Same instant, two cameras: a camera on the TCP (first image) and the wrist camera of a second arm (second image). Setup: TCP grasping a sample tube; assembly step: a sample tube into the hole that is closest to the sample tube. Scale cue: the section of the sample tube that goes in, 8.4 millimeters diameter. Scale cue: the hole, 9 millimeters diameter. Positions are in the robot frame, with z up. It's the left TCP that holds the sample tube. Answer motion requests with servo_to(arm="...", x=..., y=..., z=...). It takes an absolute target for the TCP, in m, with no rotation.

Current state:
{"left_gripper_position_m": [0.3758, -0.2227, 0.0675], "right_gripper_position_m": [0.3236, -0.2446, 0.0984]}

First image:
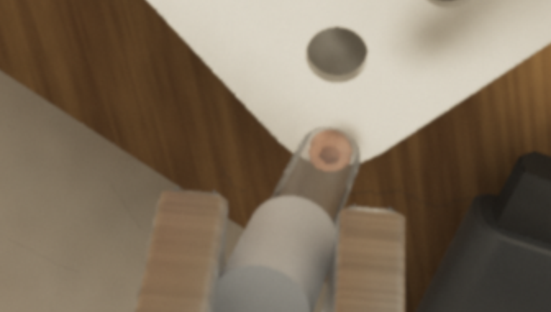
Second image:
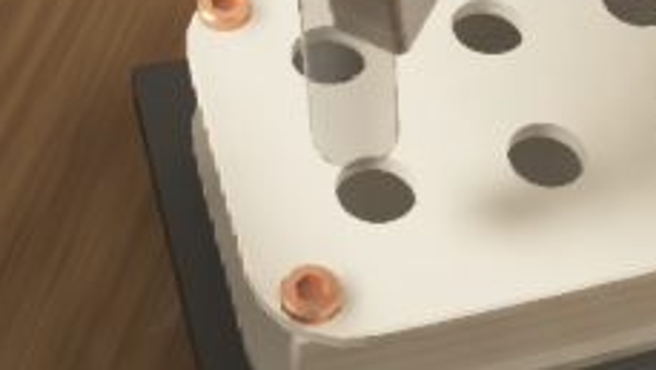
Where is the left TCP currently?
[0.3758, -0.2227, 0.0675]

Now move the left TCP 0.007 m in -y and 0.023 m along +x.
servo_to(arm="left", x=0.3988, y=-0.2297, z=0.0675)

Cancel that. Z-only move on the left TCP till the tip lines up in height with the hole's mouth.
servo_to(arm="left", x=0.3758, y=-0.2227, z=0.0518)
